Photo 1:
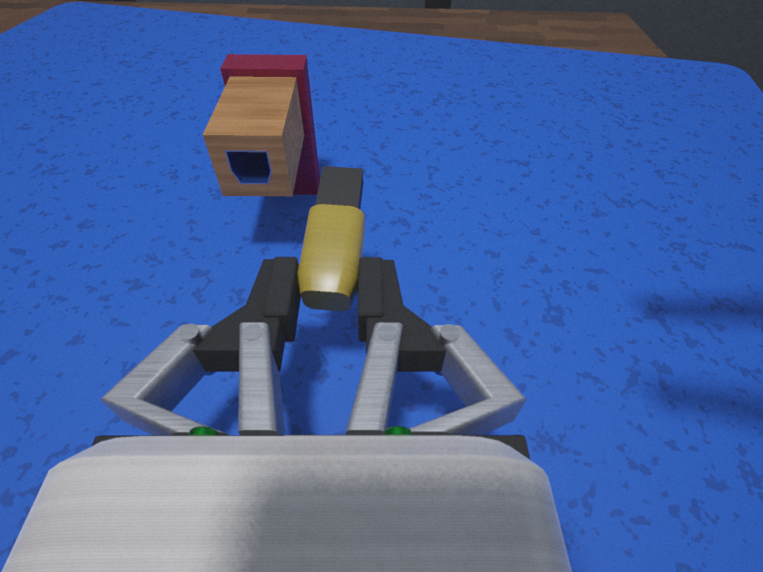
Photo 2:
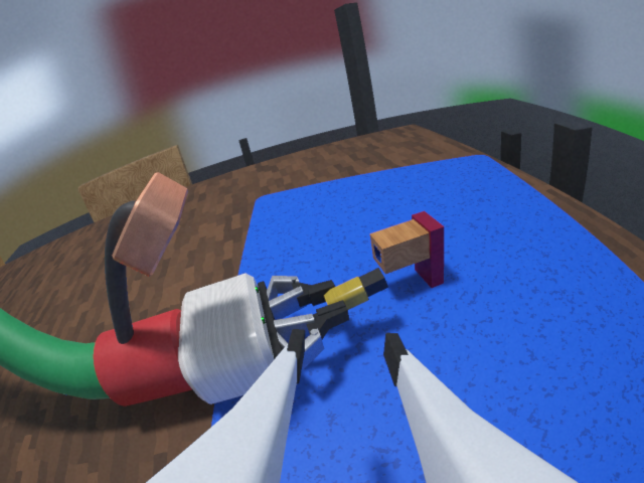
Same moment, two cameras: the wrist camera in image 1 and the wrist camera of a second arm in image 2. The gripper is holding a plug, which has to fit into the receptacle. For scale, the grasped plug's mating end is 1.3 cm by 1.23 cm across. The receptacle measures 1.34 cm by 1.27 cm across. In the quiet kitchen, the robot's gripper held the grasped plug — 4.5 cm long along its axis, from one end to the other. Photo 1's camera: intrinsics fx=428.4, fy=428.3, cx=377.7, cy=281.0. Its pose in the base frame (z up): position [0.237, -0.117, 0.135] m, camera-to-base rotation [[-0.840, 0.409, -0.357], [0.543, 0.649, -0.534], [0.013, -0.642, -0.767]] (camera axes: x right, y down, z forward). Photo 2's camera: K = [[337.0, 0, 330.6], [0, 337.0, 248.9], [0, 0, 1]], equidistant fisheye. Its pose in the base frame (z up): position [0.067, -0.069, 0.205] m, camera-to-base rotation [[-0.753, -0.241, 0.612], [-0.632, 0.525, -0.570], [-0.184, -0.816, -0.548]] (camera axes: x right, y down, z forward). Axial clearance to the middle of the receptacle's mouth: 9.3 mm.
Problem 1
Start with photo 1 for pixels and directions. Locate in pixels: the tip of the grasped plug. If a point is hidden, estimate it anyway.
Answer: [344, 179]
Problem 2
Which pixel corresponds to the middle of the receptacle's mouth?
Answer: [250, 167]
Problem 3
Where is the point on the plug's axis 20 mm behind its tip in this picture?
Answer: [336, 228]
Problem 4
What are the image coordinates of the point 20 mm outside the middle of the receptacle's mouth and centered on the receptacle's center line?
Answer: [238, 204]
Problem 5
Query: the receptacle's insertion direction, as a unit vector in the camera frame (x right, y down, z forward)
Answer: [-0.01, -0.77, 0.64]
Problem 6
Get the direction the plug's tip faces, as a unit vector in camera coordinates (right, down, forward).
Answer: [0.08, -0.88, 0.47]
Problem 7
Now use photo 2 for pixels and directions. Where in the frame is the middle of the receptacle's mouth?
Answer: [377, 253]
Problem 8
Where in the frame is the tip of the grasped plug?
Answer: [384, 278]
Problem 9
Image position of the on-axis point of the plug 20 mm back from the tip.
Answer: [359, 290]
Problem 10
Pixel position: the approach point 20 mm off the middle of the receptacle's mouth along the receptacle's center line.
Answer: [355, 261]
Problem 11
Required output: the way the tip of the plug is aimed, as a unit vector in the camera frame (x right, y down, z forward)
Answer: [0.90, -0.43, -0.03]
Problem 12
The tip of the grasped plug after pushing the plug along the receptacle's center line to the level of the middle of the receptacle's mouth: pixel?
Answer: [395, 273]
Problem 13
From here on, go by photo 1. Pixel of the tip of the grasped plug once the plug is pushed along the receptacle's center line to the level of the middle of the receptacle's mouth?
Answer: [345, 163]
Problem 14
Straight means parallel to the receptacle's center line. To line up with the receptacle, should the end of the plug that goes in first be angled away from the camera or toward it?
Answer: away
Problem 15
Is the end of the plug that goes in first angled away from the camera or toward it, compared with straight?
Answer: toward
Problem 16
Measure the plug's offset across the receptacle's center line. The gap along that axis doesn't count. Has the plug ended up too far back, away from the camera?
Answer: No
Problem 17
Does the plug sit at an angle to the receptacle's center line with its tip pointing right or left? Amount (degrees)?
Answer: 1° right
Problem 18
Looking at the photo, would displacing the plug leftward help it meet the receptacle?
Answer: Yes
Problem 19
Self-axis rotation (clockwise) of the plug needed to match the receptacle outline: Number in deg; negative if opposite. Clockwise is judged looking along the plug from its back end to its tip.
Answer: 0
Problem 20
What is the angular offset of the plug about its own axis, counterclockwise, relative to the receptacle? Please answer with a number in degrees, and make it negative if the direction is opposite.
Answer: 0
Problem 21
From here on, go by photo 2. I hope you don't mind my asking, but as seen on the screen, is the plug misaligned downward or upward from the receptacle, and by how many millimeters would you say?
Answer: Downward, 19 mm
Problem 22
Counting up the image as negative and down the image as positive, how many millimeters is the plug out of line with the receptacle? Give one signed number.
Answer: +19 mm
